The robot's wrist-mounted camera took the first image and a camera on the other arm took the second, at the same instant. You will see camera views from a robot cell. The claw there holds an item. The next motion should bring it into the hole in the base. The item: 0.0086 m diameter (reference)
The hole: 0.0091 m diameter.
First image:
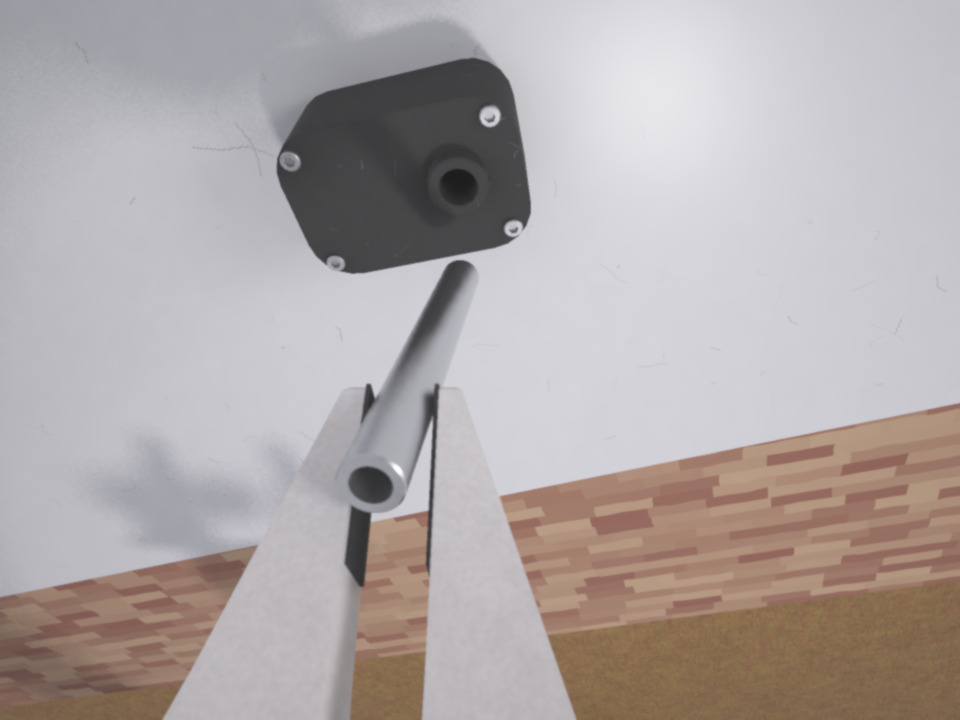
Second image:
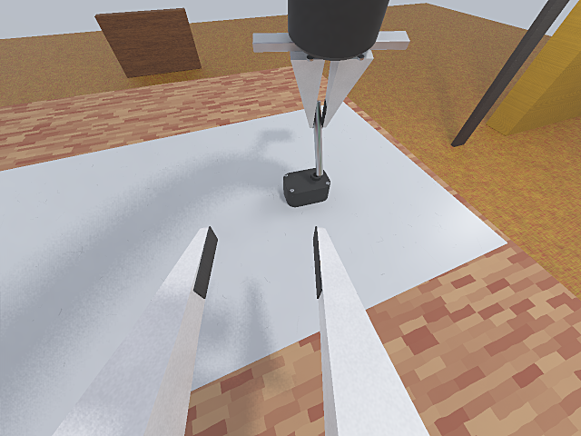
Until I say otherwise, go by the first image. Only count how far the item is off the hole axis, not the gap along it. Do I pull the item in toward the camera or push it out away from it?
Pull it in toward the camera, 15 mm.

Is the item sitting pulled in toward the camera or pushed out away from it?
Pushed out away from the camera, 15 mm.

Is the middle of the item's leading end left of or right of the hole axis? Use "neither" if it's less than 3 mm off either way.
neither

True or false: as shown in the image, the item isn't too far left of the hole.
True

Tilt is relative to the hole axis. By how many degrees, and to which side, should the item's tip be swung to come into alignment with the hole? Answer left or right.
7.1 degrees, left

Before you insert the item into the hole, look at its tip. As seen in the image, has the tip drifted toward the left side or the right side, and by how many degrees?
The right side, 7.1 degrees

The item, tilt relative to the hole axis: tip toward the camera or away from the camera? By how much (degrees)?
15.9° away

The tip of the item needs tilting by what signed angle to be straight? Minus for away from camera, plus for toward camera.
+15.9°
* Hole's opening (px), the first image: (458, 188)
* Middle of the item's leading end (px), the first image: (460, 277)
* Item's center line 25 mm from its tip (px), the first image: (443, 316)
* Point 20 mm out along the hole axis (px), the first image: (455, 231)
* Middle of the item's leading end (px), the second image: (319, 174)
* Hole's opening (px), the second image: (316, 174)
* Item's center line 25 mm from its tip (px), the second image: (318, 153)
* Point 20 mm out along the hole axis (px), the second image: (317, 161)
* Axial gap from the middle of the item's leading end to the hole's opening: 14 mm
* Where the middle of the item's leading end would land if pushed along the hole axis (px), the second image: (318, 182)
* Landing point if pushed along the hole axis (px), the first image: (462, 245)
